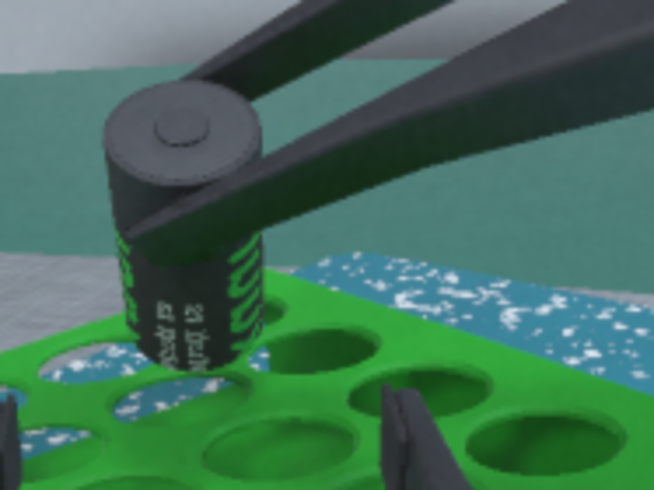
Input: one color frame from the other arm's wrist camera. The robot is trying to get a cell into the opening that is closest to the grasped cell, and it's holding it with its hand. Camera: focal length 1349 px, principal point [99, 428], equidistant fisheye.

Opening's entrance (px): [179, 395]
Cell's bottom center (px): [195, 319]
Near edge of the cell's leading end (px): [201, 372]
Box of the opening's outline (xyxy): [111, 368, 248, 424]
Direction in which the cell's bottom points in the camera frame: [0.10, 0.58, 0.81]
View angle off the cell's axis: 40°

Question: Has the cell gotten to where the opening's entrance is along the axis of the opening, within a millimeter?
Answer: No
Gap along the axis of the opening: 19.3 mm
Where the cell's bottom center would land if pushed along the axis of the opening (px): [204, 393]

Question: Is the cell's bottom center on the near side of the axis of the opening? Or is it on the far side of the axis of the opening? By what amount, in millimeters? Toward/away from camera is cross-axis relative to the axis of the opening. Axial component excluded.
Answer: Can't tell exactly from this view: probably between 9.0 mm to the near side and 2.0 mm to the far side. A closer look or another angle would help.

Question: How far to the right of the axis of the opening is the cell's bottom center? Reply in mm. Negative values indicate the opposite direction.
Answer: +6.2

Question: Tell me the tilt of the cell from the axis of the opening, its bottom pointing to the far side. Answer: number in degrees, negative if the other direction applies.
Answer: +31

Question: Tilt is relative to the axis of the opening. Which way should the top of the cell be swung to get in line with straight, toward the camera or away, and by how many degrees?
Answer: Away from the camera, 31°
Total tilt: 31°
